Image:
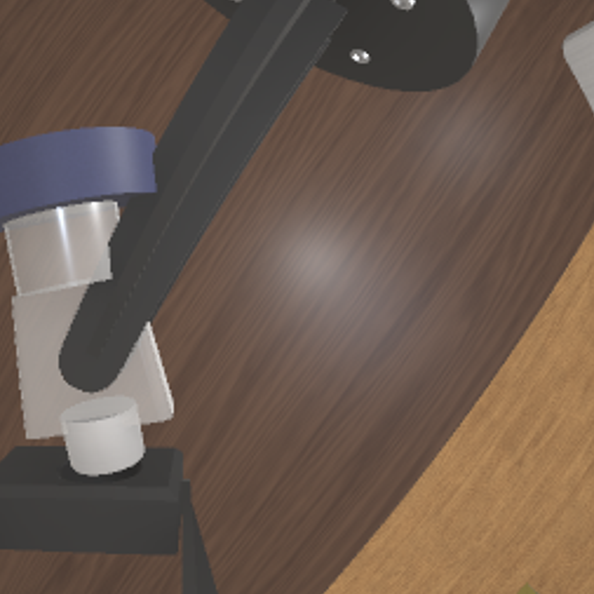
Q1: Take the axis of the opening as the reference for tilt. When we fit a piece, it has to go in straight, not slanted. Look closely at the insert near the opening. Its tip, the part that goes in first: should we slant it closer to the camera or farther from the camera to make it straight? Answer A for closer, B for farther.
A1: A
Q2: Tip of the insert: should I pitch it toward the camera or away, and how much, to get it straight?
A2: Toward, 4°
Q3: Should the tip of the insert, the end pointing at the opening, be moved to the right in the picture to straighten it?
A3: No
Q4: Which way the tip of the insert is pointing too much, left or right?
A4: It points too much to the right.
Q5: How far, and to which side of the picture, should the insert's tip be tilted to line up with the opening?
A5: 9° to the left
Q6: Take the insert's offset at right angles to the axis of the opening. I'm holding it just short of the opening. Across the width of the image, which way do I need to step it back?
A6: To the left.
